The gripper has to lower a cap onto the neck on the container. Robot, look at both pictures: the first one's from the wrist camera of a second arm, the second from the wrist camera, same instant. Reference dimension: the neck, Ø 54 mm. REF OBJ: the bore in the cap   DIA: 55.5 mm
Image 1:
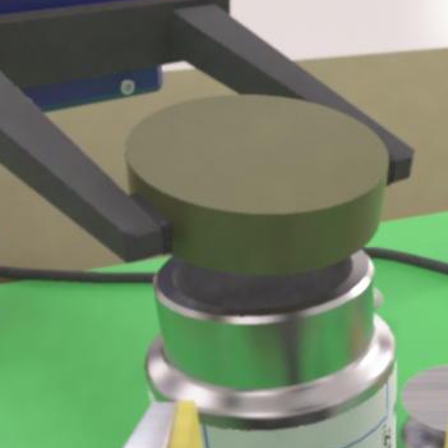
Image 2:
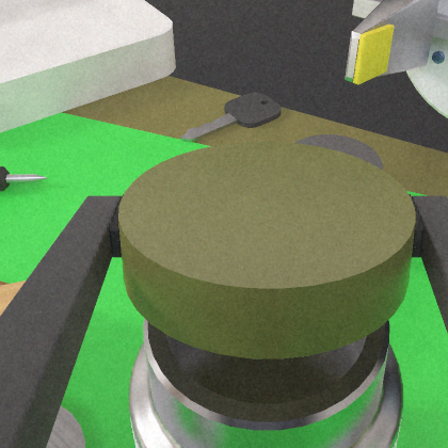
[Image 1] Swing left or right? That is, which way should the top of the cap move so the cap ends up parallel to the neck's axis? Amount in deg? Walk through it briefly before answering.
Bottom at (257, 205)
10 mm back along its center line: (258, 165)
If it were straight, that would be at (253, 162)
The difference has a component of 4.6 px right
At about 4.42 px/mm, that's 4.6 / 4.42 = 1.0 mm
Its top leans asin(1.0 / 10) = 6° that way, so its bottom points left
So: left, 6 degrees
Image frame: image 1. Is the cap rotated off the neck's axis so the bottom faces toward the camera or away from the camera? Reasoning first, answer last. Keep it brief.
If it were straight, the cap would be seen about 71° from end-on
It's seen about 61° from end-on
Its top leans 71 - 61 = 10° toward the camera, so its bottom points away from the camera
So: away
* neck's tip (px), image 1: (263, 267)
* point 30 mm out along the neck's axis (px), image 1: (251, 144)
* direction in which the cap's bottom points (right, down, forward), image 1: [-0.08, 0.75, 0.66]
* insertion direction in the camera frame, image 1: [0.04, 0.85, 0.52]
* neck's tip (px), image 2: (266, 313)
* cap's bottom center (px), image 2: (266, 262)
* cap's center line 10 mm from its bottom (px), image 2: (266, 220)
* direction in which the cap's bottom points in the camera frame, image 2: [-0.01, 0.92, 0.39]
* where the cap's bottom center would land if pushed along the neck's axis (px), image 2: (266, 313)
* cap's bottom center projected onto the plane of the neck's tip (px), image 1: (263, 267)
